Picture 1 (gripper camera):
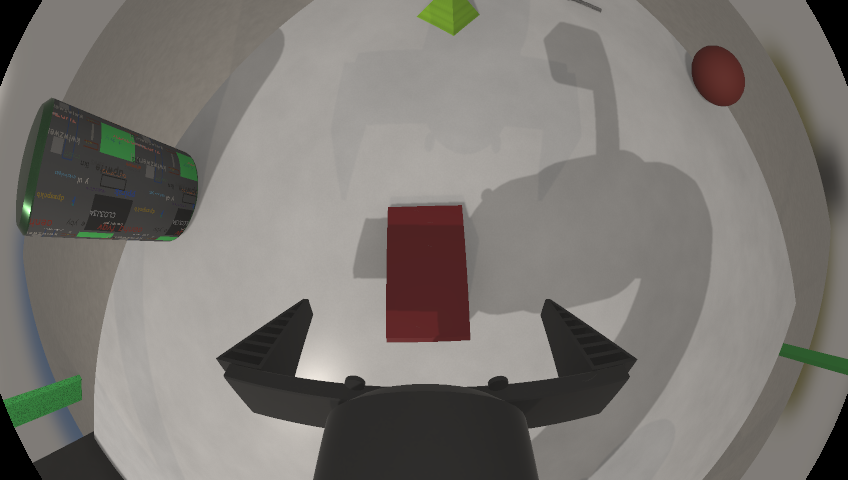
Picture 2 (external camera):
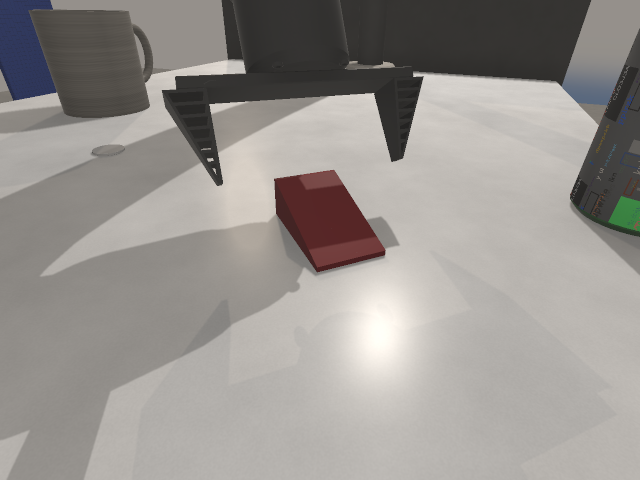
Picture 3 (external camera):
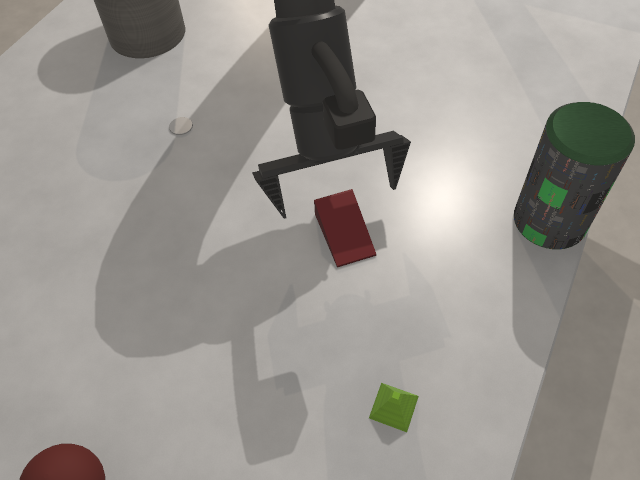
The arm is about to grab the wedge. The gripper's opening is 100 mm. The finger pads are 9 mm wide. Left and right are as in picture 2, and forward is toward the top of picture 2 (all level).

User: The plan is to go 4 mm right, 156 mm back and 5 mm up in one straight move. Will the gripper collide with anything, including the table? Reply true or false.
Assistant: false
